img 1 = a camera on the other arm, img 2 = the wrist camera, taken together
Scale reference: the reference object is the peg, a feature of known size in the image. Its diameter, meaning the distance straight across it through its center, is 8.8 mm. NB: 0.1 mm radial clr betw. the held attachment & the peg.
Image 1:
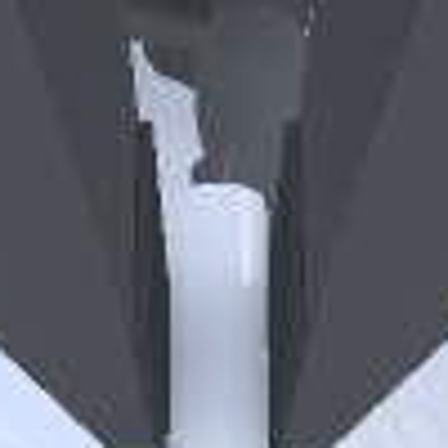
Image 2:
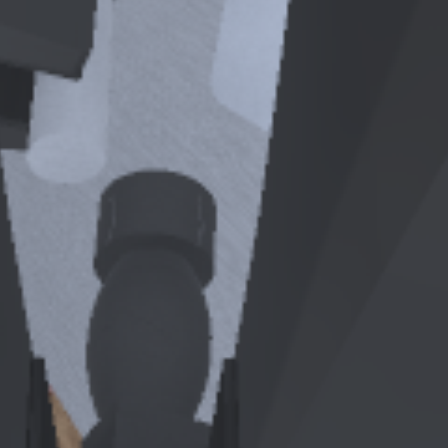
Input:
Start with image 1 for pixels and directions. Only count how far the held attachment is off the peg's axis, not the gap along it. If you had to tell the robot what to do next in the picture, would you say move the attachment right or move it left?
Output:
I'd say move it left.
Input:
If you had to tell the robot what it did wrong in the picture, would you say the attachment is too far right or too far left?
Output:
I'd say it's too far right.
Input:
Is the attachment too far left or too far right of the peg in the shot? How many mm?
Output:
Right, 3.2 mm
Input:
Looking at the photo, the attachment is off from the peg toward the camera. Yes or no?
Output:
No
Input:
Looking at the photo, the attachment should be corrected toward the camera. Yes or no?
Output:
Yes
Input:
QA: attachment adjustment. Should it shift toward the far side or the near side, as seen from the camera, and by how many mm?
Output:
Near side, 12.5 mm
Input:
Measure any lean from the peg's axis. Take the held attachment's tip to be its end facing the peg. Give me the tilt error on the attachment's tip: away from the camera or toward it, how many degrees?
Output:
Away from the camera, 2°
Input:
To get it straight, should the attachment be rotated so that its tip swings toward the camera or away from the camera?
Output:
Toward the camera
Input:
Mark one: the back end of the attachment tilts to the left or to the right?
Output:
right
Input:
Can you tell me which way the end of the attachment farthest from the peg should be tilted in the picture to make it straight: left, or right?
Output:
Left
